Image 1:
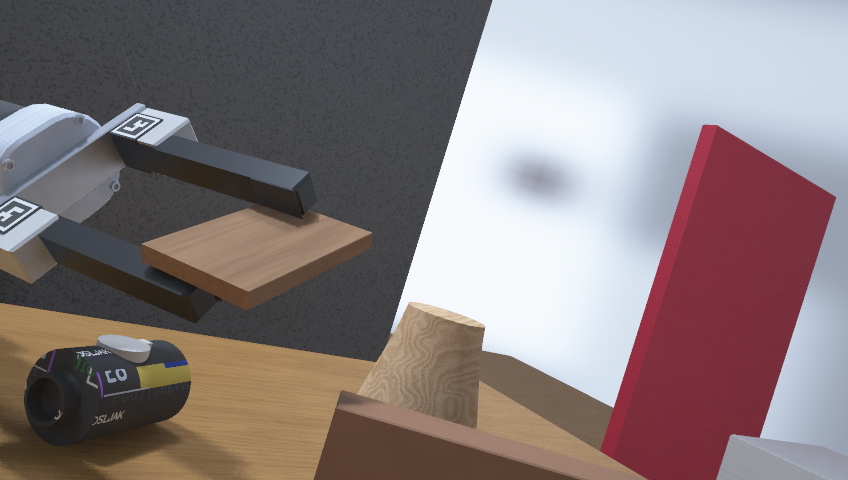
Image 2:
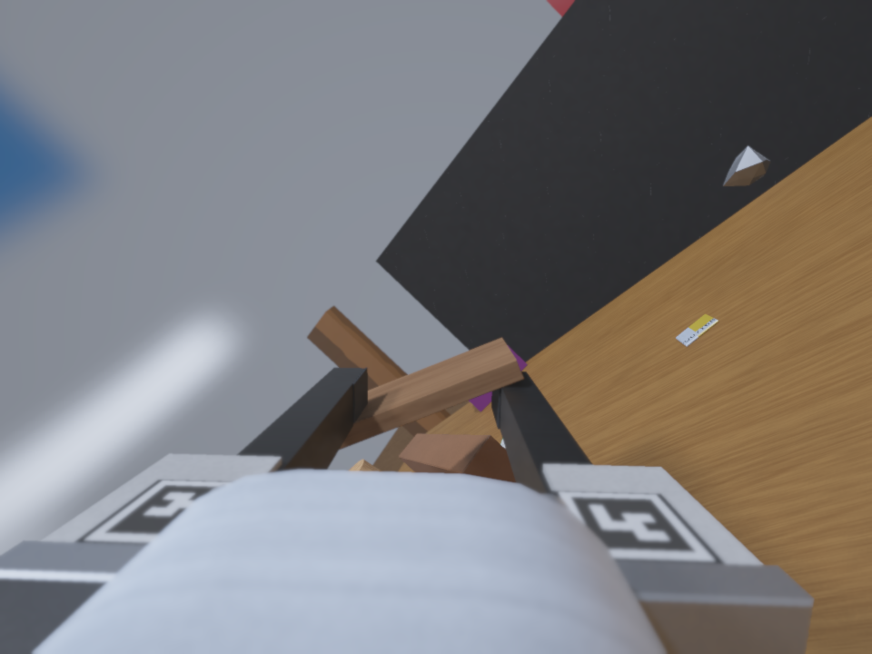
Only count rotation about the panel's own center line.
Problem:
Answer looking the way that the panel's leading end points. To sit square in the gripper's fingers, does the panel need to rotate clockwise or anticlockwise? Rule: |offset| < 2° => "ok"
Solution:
Clockwise
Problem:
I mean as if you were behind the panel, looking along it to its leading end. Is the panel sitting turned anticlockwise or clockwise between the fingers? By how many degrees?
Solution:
23° anticlockwise
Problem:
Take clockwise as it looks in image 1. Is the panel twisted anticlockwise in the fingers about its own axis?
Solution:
No
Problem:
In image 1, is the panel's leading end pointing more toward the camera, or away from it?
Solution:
Toward
